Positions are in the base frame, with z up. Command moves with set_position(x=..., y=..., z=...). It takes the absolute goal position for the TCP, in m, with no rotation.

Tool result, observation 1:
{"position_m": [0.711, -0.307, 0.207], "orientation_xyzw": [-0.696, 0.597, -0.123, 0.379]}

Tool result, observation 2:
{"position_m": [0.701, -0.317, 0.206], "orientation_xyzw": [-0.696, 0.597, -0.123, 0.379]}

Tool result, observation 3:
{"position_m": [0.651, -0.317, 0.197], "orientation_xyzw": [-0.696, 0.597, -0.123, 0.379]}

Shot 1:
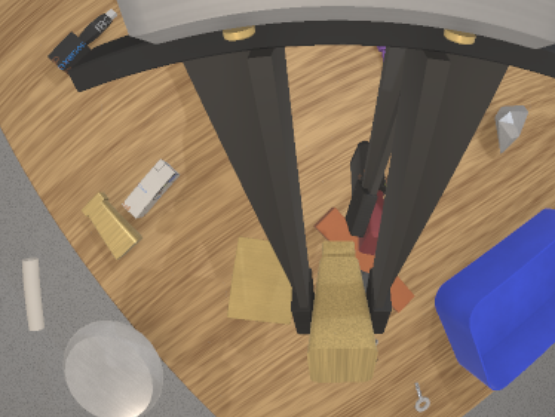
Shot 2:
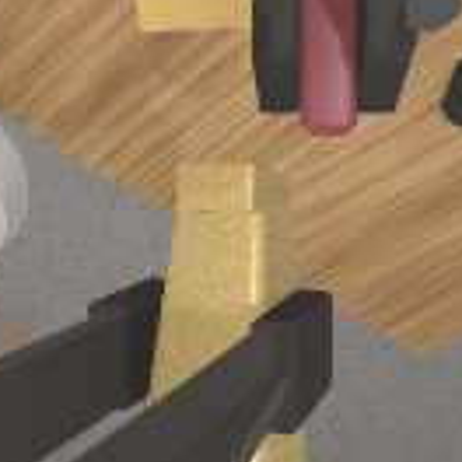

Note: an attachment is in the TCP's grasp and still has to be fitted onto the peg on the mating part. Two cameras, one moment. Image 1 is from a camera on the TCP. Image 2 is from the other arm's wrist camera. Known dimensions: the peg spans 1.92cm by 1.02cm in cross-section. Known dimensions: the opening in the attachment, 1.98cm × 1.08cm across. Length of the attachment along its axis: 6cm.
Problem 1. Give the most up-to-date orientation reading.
[-0.696, 0.597, -0.123, 0.379]
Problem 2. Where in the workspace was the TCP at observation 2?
[0.701, -0.317, 0.206]
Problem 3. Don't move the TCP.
set_position(x=0.651, y=-0.317, z=0.197)
